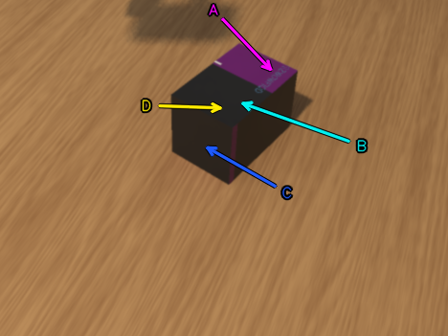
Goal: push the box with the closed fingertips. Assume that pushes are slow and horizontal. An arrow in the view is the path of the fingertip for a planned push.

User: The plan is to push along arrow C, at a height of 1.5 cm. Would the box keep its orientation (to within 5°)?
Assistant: No.
